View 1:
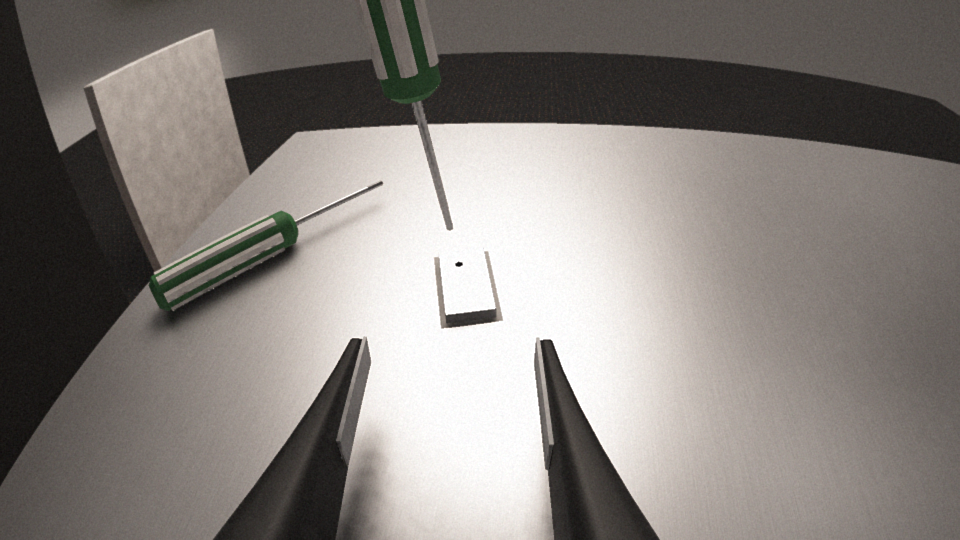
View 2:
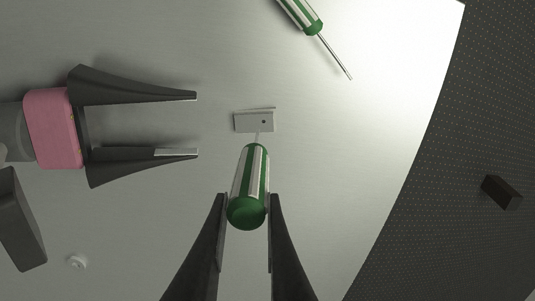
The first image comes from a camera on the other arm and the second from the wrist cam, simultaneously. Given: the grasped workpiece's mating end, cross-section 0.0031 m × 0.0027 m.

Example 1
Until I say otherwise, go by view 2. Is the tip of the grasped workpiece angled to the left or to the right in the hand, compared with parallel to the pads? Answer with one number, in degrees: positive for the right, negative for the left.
1
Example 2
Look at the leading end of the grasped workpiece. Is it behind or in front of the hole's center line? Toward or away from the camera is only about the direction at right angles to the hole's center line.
In front
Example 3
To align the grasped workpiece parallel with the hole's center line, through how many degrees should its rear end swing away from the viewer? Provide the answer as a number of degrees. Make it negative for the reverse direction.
7
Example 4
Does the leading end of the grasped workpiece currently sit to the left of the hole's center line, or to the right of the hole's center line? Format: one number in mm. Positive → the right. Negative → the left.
-4.3
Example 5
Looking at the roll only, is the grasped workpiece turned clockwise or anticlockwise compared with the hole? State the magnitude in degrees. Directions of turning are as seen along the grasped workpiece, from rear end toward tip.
Unclear from this view: probably between 13° clockwise and 31° anticlockwise. A closer look or another angle would help.
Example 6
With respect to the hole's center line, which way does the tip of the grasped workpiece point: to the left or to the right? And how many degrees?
Right, 1°
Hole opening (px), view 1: (459, 264)
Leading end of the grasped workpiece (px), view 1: (450, 228)
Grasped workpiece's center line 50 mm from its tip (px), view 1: (418, 111)
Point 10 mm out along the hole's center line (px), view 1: (457, 246)
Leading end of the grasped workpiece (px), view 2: (258, 129)
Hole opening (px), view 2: (263, 121)
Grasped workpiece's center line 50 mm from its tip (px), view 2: (255, 150)
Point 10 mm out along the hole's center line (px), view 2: (263, 125)
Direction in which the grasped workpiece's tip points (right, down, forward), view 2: [0.02, -0.36, 0.93]
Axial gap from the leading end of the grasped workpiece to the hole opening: 22.6 mm
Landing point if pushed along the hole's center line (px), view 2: (258, 119)
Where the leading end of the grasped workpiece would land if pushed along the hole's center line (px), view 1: (454, 271)
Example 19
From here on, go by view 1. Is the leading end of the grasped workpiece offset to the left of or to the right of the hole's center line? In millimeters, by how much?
Left, 2.0 mm
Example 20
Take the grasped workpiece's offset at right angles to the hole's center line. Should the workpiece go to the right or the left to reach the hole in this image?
The right
